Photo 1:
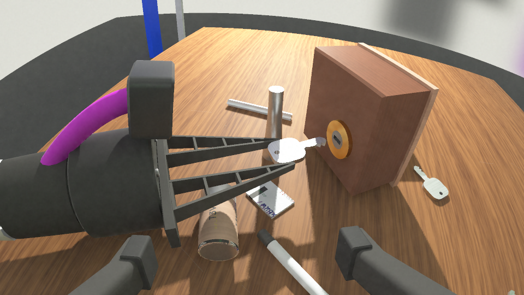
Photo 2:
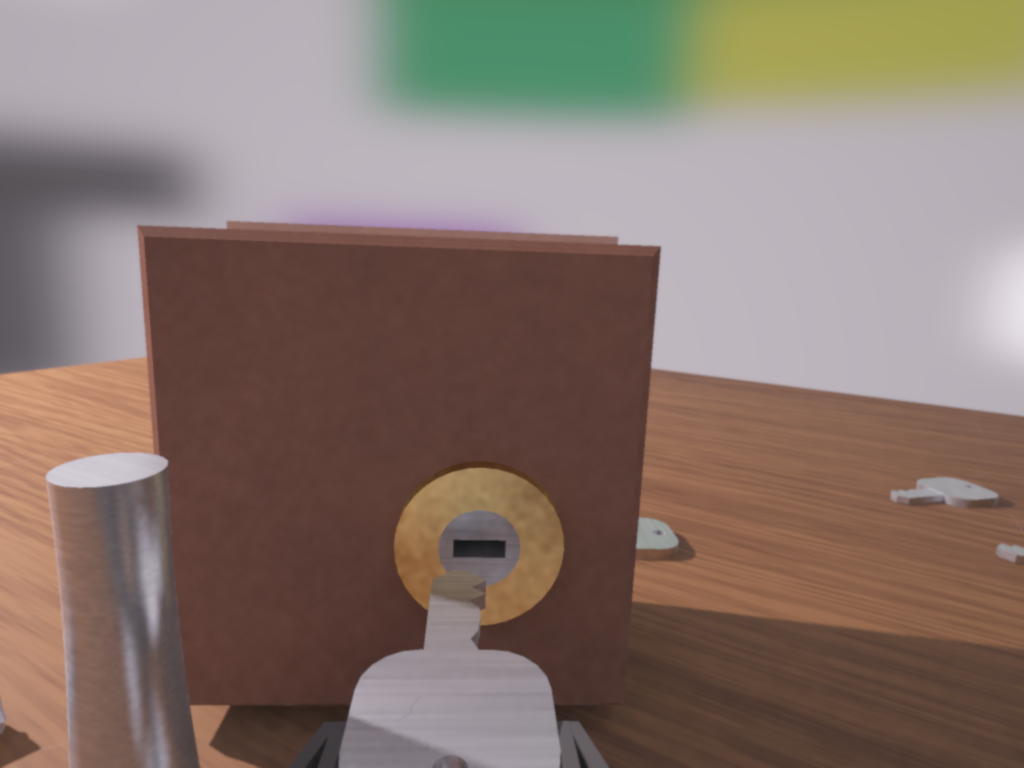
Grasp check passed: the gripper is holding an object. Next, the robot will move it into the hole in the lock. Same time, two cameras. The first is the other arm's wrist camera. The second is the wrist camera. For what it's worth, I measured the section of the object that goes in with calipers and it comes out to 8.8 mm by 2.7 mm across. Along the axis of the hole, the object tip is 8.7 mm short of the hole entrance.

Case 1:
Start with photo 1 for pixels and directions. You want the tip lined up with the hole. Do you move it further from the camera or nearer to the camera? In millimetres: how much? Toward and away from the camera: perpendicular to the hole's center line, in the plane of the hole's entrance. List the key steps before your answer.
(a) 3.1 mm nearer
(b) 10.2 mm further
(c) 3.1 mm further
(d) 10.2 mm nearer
Photo 1: tip at (325, 140), hole at (337, 139)
Photo 2: tip at (459, 577), hole at (479, 548)
Let g be the gap along the axis, d the offset away from photo 1's camera, and s the offset downward in photo 1
s ≈ -1.6 mm
In photo 1 it looks 9.1 mm out along the axis: 0.85 g + 0.53 d = 9.1
In photo 2 it looks -3.4 mm across the axis (right is positive): -0.75 d + 0.66 s = -3.4
Solving: g = 8.8 mm, d = 3.1 mm
Answer: a
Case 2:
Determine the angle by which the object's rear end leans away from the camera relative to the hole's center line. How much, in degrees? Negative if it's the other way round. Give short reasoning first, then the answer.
If it were straight, the object would be seen about 60° from end-on
It's seen about 63° from end-on
Its rear end leans 63 - 60 = 3° further from the camera, so its tip points nearer to the camera
Answer: 3
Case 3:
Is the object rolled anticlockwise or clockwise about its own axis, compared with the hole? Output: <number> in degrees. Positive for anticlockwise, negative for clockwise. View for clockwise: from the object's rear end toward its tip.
0
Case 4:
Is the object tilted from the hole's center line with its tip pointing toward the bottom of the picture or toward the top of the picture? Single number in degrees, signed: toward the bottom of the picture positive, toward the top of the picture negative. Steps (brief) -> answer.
Tip at (325, 140)
30 mm back along its center line: (290, 150)
If it were straight, that would be at (290, 148)
The difference has a component of 2.3 px toward the bottom of the picture
At about 1.37 px/mm, that's 2.3 / 1.37 = 1.7 mm
Its rear end leans asin(1.7 / 30) = 3° that way, so its tip points toward the top of the picture
Answer: -3
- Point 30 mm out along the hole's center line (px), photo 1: (303, 147)
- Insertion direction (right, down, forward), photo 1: [0.94, -0.20, 0.28]
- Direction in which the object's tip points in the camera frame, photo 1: [0.94, -0.26, 0.23]
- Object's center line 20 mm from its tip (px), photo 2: (455, 657)
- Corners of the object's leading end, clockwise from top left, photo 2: (451, 570), (467, 570), (467, 584), (451, 584)
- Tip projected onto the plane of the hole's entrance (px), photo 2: (460, 553)
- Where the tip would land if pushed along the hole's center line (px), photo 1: (334, 138)
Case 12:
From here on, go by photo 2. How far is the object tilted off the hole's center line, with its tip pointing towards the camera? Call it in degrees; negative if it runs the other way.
4
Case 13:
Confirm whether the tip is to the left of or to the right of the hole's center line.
Left
